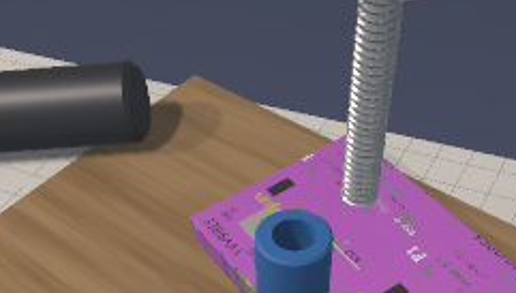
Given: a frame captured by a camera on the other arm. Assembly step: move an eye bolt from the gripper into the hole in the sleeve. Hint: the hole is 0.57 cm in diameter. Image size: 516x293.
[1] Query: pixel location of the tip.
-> [359, 196]
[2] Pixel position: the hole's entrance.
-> [294, 234]
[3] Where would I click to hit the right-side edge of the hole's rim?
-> [316, 236]
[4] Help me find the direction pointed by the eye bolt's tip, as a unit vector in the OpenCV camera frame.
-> [-0.03, 0.59, 0.80]
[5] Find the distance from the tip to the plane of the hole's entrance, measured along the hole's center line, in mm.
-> 0.1
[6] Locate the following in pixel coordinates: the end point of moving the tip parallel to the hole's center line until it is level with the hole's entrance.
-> [359, 196]
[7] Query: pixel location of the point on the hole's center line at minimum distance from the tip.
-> [294, 233]
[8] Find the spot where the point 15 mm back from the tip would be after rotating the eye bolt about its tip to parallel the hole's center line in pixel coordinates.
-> [369, 101]
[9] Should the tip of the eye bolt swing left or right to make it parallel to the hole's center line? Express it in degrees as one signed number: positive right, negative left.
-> 0
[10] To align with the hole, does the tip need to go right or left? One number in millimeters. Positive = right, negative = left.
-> -8.2
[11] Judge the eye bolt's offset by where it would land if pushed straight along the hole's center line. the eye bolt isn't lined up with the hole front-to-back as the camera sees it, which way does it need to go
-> forward, toward the camera
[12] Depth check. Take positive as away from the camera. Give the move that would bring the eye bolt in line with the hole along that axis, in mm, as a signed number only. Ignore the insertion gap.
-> -7.8
